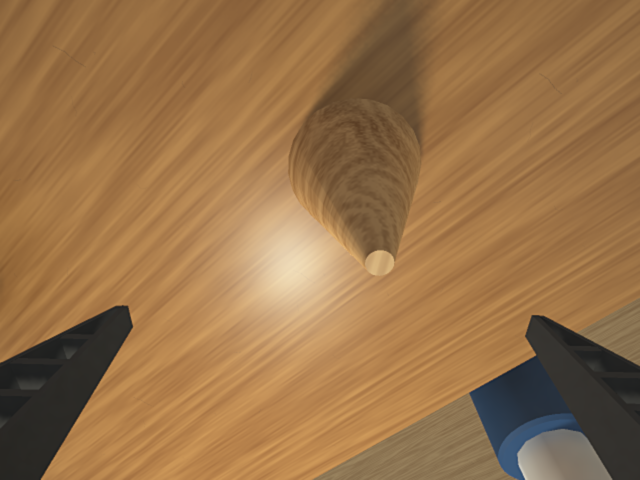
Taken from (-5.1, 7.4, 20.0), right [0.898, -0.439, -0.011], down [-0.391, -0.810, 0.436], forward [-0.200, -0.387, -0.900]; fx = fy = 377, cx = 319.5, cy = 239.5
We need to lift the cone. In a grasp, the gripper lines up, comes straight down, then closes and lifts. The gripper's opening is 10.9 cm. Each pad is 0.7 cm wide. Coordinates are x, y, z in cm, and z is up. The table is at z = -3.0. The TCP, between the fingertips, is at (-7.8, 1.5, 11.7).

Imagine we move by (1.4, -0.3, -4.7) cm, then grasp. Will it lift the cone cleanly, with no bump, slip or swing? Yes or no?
Yes
